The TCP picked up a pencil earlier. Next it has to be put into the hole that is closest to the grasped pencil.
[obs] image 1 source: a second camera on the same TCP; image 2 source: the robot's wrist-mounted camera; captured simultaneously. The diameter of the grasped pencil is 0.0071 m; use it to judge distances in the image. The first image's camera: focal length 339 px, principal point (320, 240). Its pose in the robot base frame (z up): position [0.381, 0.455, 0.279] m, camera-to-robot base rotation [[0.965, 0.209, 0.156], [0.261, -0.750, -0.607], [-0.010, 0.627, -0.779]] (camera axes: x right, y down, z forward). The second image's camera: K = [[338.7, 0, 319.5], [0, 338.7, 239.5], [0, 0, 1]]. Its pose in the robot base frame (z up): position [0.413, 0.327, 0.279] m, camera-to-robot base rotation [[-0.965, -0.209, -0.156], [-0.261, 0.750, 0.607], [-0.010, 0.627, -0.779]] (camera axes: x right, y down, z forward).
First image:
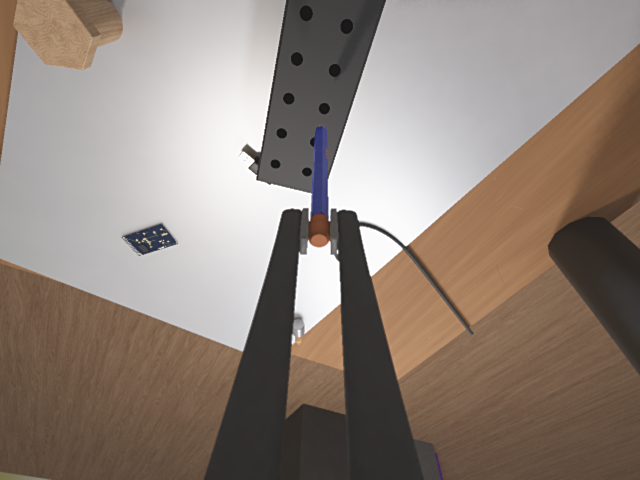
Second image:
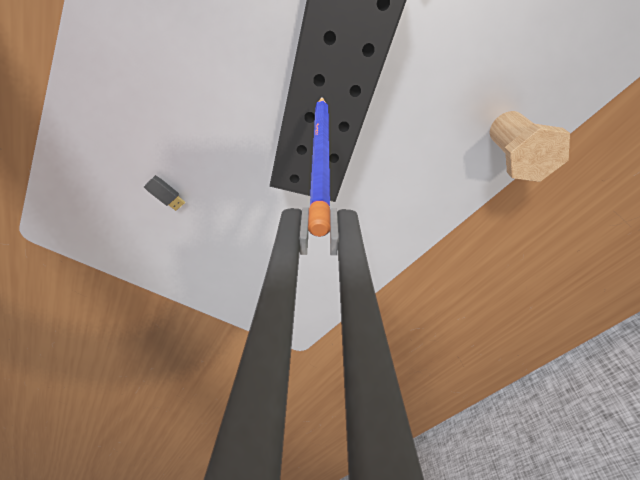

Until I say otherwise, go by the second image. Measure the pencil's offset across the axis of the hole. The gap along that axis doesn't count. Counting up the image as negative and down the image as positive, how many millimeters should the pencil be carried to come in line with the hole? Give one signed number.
-1 mm

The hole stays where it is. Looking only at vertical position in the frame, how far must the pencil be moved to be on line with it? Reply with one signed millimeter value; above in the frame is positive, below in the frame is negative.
+1 mm

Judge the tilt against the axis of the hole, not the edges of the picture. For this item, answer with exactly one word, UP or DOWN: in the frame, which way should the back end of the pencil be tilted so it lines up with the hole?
UP

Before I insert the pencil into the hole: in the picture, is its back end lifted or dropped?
Dropped

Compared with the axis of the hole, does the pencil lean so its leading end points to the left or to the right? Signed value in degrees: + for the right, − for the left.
0

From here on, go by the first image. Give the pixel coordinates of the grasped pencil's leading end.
(321, 123)

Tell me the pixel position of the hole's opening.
(324, 108)

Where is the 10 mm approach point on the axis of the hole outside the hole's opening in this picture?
(324, 113)

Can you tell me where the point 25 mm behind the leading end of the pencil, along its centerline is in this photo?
(320, 138)

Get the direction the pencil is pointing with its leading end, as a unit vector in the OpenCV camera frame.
[0.01, -0.59, 0.81]

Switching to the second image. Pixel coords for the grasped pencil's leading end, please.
(321, 97)

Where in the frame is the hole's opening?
(319, 80)

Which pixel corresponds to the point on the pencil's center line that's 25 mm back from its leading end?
(321, 114)

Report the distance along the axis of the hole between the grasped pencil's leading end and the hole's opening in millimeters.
33 mm

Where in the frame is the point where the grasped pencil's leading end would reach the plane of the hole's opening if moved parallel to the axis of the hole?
(322, 82)

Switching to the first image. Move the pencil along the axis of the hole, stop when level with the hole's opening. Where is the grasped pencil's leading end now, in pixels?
(321, 106)
